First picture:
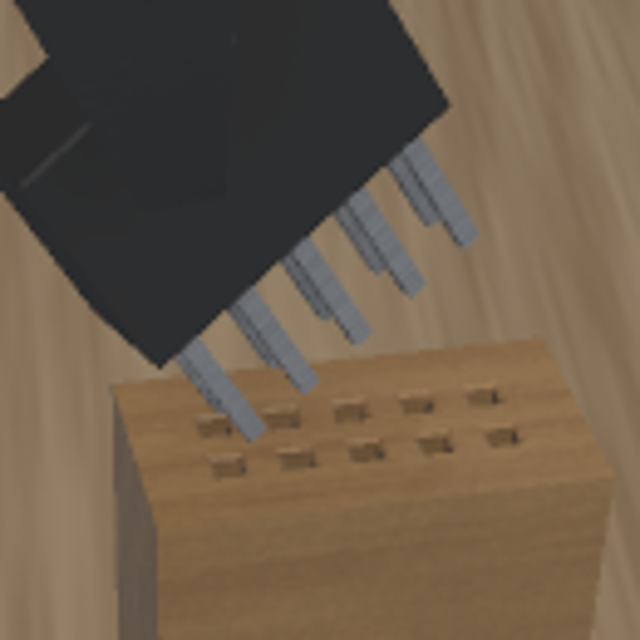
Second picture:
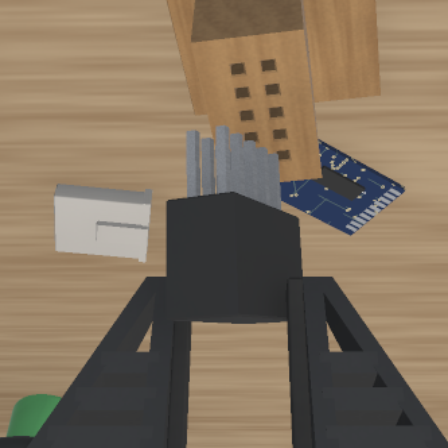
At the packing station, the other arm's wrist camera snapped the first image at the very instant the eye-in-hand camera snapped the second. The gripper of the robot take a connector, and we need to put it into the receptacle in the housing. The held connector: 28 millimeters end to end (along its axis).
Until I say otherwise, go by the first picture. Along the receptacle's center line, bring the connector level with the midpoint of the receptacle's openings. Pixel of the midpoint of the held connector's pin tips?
(340, 395)
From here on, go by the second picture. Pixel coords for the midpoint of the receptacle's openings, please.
(260, 115)
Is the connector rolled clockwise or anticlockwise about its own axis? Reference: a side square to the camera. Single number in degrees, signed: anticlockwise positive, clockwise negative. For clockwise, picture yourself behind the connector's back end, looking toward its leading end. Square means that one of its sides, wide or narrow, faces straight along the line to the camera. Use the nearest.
+24
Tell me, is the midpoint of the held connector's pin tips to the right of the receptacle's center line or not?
no
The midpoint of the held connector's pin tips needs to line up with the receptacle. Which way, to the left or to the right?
right
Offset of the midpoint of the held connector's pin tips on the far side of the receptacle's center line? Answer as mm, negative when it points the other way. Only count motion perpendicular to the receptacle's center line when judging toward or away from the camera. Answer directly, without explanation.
+0.9
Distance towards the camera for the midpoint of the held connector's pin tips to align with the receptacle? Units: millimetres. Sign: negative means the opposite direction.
+0.9
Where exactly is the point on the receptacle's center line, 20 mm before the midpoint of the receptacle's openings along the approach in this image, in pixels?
(262, 203)
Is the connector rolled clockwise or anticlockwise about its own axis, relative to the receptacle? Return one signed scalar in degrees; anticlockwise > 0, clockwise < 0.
+16
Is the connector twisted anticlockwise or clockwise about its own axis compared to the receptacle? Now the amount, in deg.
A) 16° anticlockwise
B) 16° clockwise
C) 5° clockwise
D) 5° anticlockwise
A
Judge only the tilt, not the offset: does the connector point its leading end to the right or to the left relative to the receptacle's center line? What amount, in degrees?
left, 2°
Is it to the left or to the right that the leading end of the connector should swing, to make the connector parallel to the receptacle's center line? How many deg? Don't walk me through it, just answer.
right, 2°
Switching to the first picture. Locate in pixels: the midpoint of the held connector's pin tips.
(344, 323)
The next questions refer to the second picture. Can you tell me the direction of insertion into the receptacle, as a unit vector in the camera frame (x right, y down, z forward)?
[0.01, -0.60, 0.80]
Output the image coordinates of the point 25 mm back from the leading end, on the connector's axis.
(240, 302)
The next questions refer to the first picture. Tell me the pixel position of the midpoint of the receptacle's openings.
(358, 429)
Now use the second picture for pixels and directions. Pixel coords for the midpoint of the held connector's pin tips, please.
(235, 143)
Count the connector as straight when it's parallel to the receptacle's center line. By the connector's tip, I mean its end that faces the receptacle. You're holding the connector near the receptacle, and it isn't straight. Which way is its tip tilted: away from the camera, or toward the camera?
toward
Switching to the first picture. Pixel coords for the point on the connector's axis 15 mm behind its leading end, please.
(238, 168)
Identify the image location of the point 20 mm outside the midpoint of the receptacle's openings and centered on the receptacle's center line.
(373, 178)
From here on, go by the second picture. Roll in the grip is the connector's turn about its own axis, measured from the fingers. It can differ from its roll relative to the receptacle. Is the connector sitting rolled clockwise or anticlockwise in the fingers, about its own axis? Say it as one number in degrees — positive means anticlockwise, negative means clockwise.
+25
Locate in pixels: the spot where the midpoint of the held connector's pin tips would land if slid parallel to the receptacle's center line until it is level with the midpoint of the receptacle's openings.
(235, 119)
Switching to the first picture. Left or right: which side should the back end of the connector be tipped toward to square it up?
Right
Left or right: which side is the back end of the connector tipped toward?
Left
